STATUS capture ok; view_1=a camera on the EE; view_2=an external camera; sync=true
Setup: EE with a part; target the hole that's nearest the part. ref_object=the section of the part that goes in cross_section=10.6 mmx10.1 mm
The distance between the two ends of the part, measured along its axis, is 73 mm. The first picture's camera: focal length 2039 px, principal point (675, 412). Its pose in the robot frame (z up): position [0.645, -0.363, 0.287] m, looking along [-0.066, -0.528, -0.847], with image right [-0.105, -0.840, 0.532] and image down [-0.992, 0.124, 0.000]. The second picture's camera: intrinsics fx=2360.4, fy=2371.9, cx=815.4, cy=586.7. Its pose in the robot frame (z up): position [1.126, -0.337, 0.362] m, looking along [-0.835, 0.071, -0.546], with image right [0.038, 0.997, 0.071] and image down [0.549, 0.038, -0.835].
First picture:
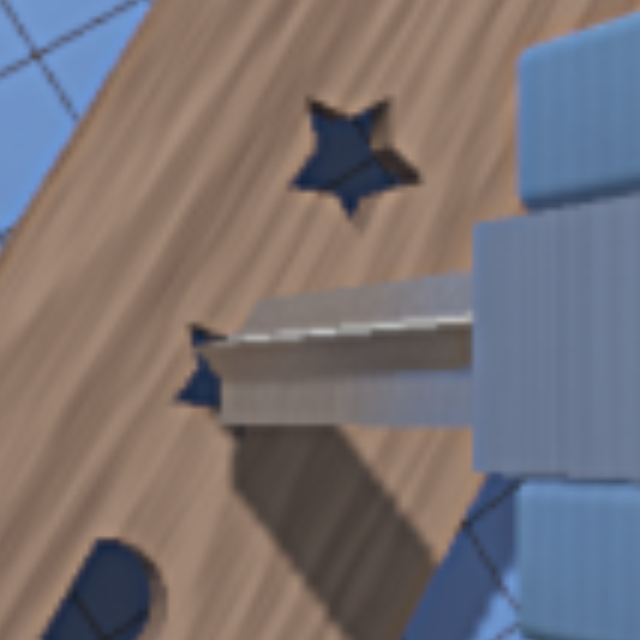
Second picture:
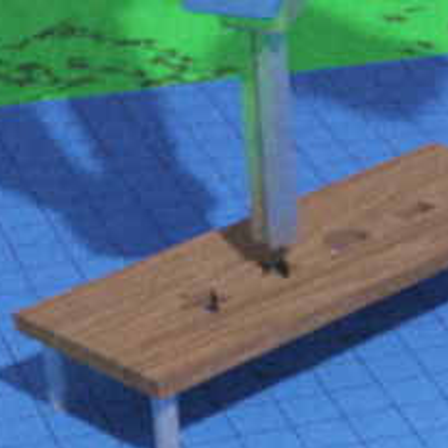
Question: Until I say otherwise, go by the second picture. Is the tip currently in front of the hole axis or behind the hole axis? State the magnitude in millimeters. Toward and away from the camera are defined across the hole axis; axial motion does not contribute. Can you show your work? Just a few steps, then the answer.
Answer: The second picture: tip at (278, 238), hole at (277, 268)
The first picture: tip at (257, 368), hole at (232, 375)
Let g be the gap along the axis, d the offset away from the second picture's camera, and s the offset to the right in the second picture
s ≈ 0.5 mm
In the second picture it looks 6.5 mm out along the axis: 0.9 g + 0.44 d = 6.5
In the first picture it looks -0.4 mm across the axis (down is positive): 0.97 d + 0.24 s = -0.4
Solving: g = 7.5 mm, d = -0.5 mm
=> In front, 0.5 mm
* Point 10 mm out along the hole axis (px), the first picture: (276, 373)
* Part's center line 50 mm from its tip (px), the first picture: (569, 350)
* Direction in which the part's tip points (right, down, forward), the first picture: [-0.54, 0.00, 0.84]
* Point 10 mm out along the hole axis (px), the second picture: (275, 227)
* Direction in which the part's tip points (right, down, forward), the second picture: [-0.06, 0.83, 0.55]
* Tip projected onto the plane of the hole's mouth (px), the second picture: (280, 269)
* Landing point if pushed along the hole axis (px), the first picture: (225, 370)
